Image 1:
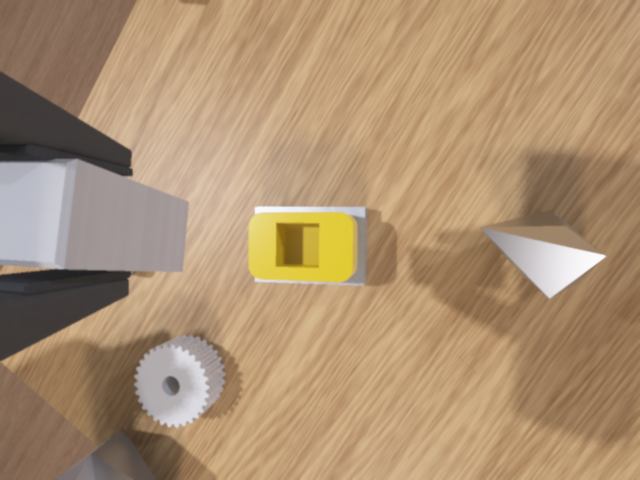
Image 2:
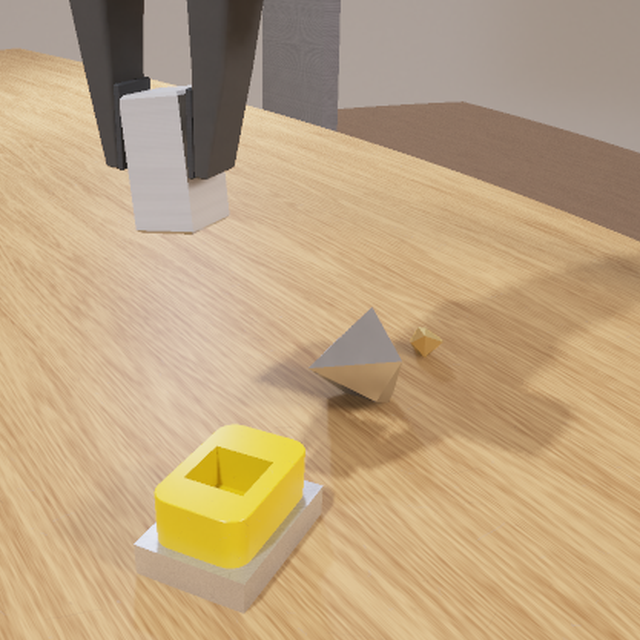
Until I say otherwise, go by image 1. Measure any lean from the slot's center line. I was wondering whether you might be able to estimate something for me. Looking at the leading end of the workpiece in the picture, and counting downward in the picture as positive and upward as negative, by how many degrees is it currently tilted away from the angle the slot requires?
+7°
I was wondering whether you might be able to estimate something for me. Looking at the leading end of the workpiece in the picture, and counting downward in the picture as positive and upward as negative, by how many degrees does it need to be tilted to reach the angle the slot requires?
-7°
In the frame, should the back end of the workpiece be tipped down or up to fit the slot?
down
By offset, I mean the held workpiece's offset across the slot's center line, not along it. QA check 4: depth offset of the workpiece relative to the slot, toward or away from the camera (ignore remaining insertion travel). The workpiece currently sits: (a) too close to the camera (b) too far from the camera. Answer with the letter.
b
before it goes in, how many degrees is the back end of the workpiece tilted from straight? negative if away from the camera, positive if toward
+2°
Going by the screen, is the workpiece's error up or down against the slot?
The error is up on the screen.
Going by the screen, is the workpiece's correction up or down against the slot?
The correction is down on the screen.
